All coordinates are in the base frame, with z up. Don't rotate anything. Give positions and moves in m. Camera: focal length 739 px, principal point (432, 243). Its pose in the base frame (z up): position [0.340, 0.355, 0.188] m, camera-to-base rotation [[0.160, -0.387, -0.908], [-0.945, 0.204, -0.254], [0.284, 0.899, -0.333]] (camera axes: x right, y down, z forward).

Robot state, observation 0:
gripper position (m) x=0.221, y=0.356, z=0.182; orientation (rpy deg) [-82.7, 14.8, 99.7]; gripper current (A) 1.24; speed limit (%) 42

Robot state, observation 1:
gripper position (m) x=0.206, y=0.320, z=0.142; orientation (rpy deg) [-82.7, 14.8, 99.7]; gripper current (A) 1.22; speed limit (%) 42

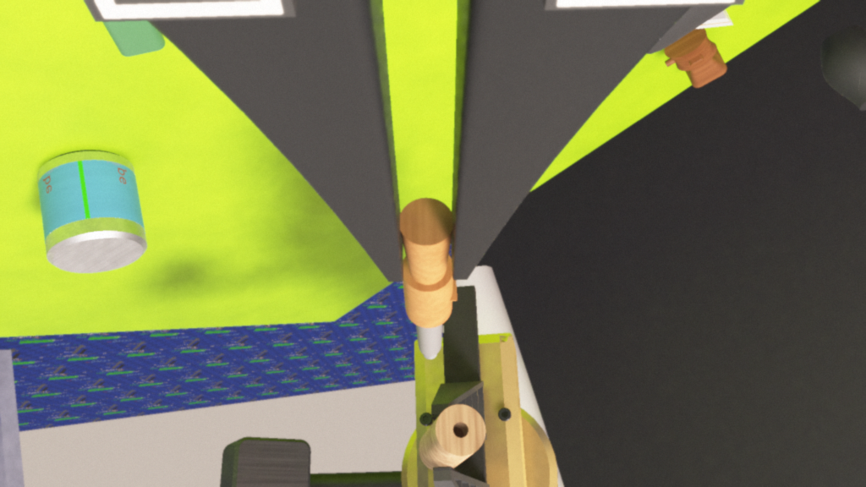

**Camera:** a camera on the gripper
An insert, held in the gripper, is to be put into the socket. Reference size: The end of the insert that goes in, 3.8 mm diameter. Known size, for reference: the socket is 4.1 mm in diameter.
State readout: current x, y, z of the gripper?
x=0.206, y=0.320, z=0.142
